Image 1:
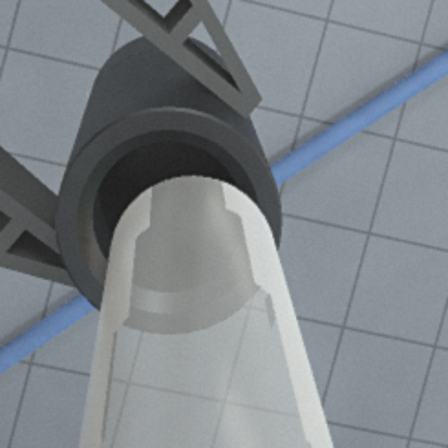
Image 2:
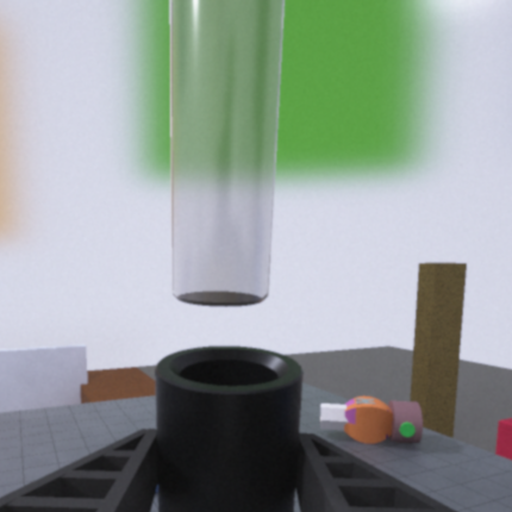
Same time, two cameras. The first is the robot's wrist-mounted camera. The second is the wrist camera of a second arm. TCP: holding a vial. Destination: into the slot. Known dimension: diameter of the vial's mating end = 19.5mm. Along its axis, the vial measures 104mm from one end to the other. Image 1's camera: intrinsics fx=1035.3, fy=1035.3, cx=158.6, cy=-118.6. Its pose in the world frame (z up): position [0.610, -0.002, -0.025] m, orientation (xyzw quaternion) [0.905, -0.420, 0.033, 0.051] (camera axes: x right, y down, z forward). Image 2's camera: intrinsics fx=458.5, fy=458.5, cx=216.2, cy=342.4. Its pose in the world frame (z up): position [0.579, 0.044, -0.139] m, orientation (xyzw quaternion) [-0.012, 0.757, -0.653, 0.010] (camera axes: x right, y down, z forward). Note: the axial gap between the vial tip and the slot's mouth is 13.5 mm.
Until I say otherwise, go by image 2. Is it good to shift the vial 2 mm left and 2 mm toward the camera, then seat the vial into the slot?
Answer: Not yet. That move goes the wrong way. Move the vial 2 mm right and 2 mm toward the camera. Then guide it straight in.
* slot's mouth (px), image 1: (168, 221)
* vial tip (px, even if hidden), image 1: (192, 255)
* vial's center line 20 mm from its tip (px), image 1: (197, 328)
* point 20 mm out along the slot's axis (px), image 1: (170, 280)
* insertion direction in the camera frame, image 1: [0.00, 0.00, 1.00]
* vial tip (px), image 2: (220, 298)
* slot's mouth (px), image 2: (228, 365)
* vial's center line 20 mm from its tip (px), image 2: (222, 193)
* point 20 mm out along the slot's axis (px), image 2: (231, 266)
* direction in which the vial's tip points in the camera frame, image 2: [-0.02, 0.96, 0.27]
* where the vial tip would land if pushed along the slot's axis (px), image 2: (219, 362)
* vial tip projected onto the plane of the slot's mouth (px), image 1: (189, 218)
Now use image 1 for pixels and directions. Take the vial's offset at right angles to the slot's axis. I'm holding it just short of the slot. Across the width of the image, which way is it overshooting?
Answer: To the right.
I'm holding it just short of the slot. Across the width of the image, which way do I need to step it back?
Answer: To the left.
